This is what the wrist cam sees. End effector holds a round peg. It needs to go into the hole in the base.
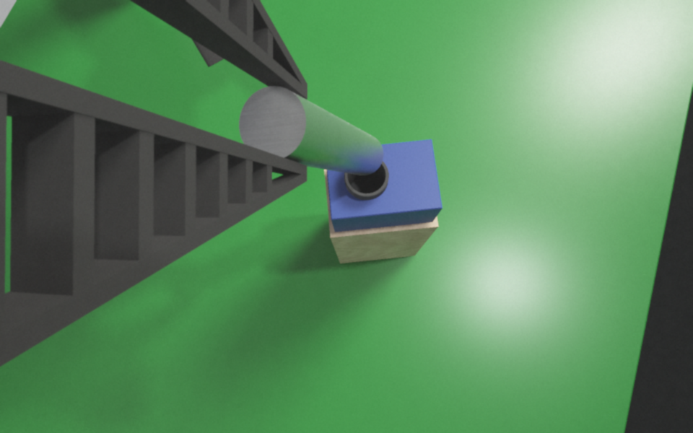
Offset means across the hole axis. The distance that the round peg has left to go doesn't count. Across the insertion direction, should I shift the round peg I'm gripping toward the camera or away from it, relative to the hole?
I should shift it toward the camera.
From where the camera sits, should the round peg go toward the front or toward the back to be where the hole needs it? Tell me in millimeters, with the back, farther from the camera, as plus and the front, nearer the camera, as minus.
-2 mm
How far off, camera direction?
2 mm too far from the camera.
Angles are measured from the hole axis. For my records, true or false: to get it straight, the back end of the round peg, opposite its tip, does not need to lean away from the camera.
False
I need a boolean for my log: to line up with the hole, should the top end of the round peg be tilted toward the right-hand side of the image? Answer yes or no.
yes
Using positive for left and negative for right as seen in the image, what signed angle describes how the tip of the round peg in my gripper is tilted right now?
-14.1°
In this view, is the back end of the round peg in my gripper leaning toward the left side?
Yes
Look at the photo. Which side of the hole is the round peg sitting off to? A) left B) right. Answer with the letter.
A
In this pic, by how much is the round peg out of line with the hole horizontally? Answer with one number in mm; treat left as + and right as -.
+2 mm
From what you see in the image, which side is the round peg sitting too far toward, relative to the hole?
The left
